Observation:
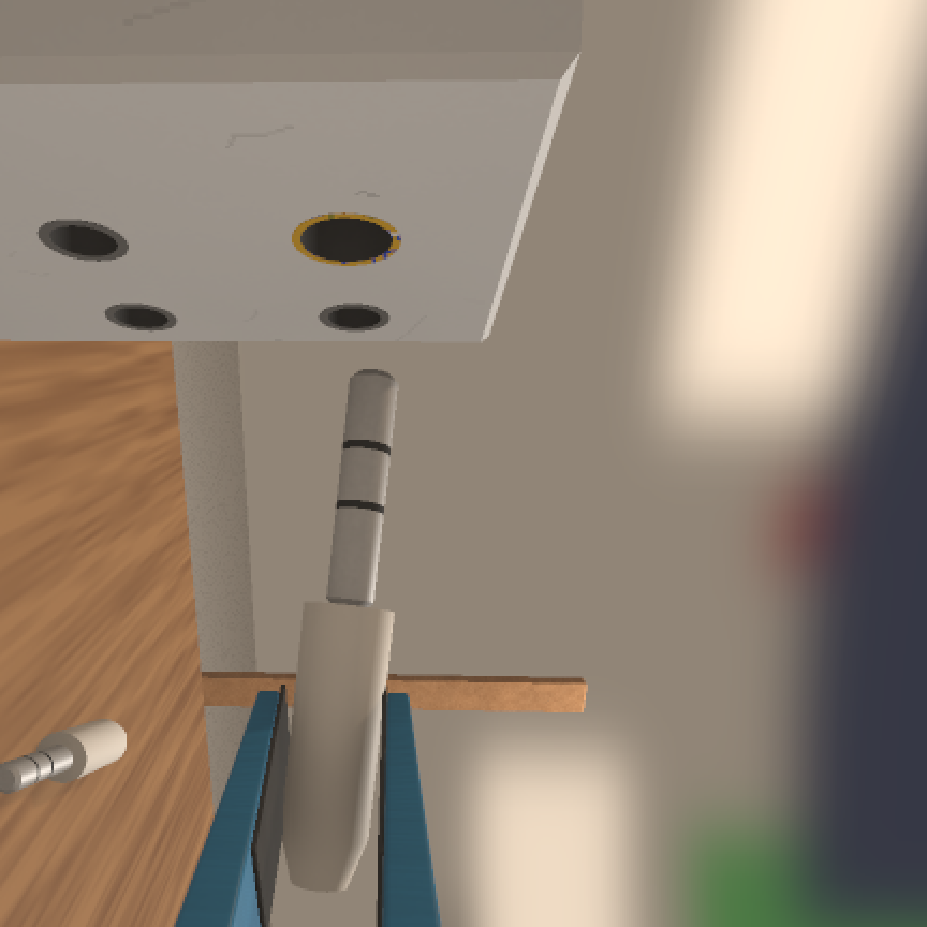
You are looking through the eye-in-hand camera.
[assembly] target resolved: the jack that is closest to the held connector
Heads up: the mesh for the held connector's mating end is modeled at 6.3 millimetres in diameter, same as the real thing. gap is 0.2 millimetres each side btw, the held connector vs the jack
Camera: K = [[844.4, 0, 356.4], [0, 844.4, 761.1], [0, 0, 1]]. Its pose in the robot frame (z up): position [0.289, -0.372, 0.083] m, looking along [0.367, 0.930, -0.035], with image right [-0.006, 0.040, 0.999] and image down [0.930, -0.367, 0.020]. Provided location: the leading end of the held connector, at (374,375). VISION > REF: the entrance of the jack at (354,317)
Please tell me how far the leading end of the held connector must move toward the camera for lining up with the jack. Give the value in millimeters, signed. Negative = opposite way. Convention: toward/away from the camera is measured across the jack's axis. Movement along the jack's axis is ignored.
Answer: 0.9

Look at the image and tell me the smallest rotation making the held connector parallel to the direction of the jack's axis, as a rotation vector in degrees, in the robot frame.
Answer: [-1, -5, 1]

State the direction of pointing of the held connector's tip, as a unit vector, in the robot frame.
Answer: [-0.96, 0.26, 0.10]

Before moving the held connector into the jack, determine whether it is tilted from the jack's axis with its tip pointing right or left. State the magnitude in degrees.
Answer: right, 6 degrees

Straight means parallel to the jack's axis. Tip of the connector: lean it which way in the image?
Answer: Left

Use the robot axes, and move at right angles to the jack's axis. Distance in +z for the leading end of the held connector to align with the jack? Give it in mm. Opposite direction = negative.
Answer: -2.7

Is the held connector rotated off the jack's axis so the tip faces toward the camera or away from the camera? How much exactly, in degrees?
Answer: away, 1 degree
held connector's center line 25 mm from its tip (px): (353,570)
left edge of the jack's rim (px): (327,317)
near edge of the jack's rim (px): (354,307)
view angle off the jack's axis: 70 degrees
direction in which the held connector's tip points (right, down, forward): [0.11, -0.99, -0.11]
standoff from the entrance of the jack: 6.6 mm
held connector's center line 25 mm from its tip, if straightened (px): (371,571)
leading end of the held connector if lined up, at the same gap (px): (353,372)
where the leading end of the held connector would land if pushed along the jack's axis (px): (375,321)
